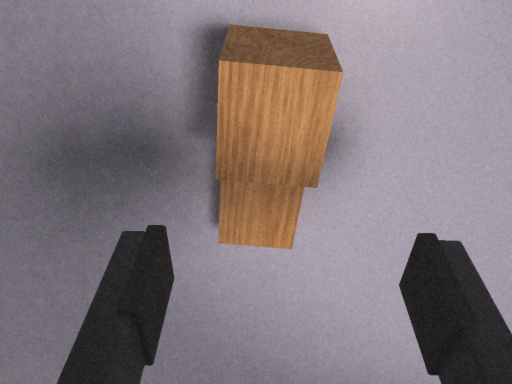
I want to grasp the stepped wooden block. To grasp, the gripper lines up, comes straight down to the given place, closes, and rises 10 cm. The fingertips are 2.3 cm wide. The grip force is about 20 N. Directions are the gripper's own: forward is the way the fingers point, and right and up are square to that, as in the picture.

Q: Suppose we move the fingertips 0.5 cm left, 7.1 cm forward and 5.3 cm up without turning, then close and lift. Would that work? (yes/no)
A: yes

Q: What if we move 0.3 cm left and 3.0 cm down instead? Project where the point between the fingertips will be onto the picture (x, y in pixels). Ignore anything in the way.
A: (275, 311)

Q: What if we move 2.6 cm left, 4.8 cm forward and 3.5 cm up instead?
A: (222, 97)

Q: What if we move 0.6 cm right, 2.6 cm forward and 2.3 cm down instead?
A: (297, 249)

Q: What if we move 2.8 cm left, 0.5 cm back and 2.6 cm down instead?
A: (209, 313)

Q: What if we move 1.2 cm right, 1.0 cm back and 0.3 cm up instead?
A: (328, 274)

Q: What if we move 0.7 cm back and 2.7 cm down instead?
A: (284, 321)

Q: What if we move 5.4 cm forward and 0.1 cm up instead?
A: (284, 165)

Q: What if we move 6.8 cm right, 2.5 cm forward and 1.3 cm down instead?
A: (452, 238)
